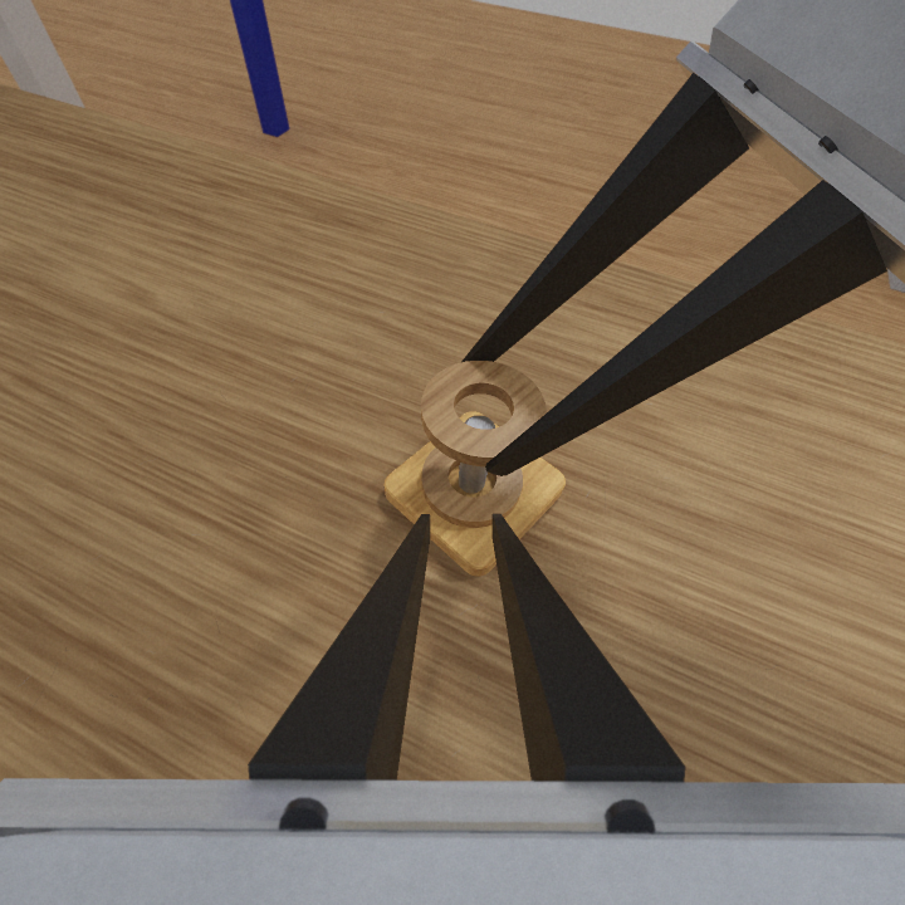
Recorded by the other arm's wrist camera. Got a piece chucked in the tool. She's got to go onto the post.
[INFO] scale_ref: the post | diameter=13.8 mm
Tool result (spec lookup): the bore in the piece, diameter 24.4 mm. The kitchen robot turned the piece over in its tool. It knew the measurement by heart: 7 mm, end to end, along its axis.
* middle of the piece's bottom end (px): (482, 415)
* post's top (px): (479, 425)
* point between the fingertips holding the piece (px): (478, 418)
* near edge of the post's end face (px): (478, 436)
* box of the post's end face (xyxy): [466, 415, 492, 436]
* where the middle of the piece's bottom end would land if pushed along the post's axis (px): (480, 427)

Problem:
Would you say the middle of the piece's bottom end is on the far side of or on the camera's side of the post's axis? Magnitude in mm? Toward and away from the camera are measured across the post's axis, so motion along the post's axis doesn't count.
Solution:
camera's side, 0.9 mm

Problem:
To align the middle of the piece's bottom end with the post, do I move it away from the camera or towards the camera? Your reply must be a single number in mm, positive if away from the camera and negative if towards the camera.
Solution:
+0.9
